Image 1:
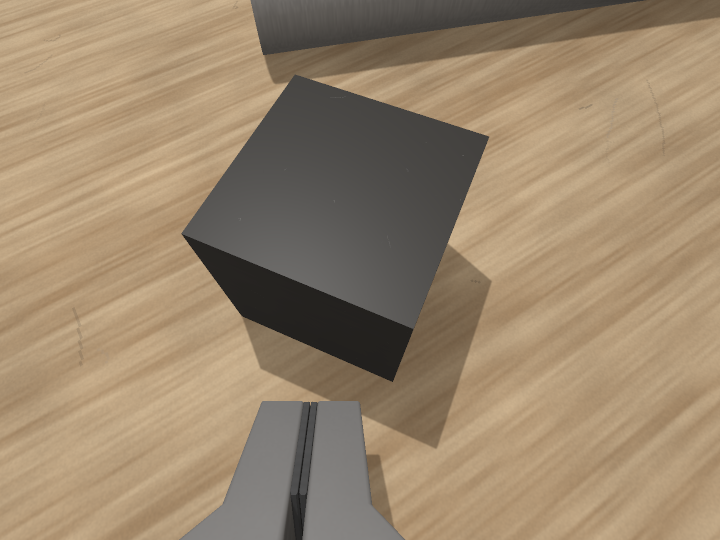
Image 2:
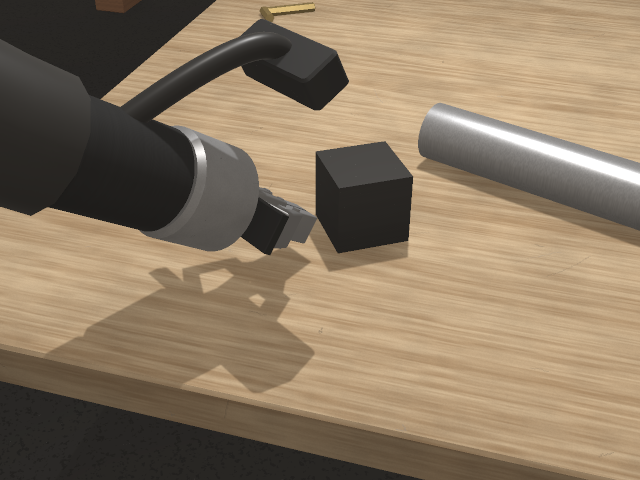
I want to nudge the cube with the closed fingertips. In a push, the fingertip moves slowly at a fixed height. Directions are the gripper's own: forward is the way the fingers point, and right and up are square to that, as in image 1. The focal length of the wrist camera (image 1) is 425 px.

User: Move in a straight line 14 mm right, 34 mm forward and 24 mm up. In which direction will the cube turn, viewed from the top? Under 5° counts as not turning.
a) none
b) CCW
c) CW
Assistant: b
